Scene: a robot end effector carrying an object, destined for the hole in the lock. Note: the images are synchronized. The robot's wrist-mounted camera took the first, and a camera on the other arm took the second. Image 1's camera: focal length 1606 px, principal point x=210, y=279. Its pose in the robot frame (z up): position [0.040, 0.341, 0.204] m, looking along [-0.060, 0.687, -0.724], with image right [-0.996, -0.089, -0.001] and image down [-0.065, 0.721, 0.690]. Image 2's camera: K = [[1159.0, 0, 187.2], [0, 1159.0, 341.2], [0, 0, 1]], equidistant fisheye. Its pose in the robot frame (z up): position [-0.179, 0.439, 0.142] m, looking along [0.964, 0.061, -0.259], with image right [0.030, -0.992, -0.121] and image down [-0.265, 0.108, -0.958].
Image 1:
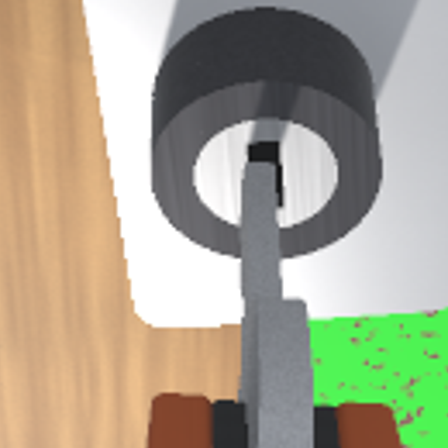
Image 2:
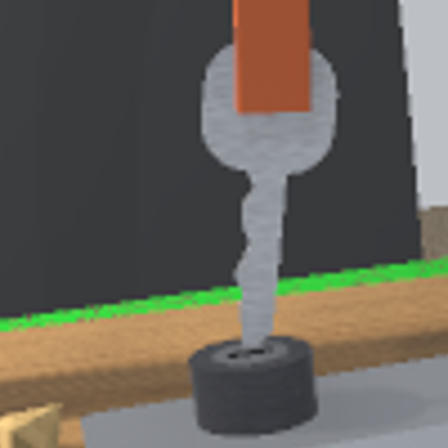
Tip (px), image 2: x=249, y=344
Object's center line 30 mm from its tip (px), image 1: x=262, y=363
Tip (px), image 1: x=255, y=183

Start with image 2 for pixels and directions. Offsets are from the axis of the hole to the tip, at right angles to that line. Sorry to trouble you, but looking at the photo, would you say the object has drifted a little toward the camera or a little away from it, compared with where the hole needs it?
away
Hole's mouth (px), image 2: x=250, y=352
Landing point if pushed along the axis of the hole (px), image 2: x=249, y=351
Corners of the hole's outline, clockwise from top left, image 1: x=246, y=142, x=279, y=140, x=285, y=207, x=252, y=209
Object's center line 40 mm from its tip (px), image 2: x=267, y=126
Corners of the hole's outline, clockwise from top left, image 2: x=225, y=354, x=271, y=347, x=275, y=351, x=228, y=358
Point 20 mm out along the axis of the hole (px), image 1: x=271, y=320
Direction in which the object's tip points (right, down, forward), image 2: [-0.07, 0.97, 0.25]
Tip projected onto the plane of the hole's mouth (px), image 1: x=255, y=175
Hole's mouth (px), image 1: x=265, y=175
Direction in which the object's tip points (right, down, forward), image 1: [0.00, -0.54, 0.84]
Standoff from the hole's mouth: 1.3 mm
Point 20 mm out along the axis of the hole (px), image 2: x=238, y=246

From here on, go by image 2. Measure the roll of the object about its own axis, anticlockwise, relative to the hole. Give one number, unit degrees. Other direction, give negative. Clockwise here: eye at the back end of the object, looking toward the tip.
-10.1

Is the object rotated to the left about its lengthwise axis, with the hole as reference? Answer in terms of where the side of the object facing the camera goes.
Yes

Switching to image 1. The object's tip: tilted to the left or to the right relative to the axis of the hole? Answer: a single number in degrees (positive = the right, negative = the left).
-0.3
